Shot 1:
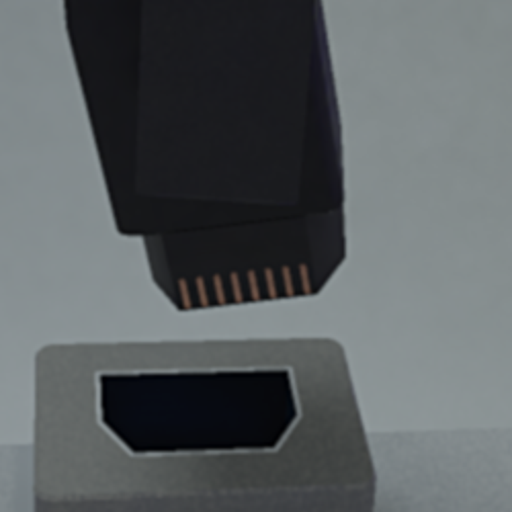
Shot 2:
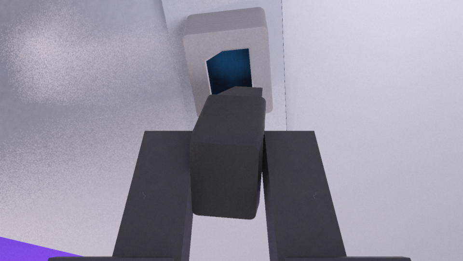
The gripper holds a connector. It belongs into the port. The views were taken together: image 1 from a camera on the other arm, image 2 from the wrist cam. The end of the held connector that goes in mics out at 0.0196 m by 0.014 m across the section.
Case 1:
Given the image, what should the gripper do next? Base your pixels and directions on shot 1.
Swing the connector's tail end 11.2° to the right and 6.3° further from the camera, pivoting on its tip. Turn it 6.7° anticlockwise, as seen from its tail end. Shift the connector 4.6 mm to the left and 2.8 mm nearer to the camera. Then guide it straight in.
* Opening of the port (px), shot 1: [199, 410]
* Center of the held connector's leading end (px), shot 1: [250, 262]
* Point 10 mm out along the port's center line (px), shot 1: [201, 328]
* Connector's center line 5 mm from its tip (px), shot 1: [241, 222]
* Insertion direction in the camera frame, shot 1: [-0.08, 0.87, 0.48]
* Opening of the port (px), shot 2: [230, 77]
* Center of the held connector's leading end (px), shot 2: [239, 115]
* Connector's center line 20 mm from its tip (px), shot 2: [232, 145]
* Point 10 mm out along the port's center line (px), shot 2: [230, 92]
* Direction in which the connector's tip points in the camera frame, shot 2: [0.11, -0.44, 0.89]
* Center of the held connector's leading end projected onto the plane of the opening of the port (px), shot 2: [238, 88]
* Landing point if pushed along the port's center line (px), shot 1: [244, 396]
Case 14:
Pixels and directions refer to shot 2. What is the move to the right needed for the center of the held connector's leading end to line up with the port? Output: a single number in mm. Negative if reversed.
-2.8
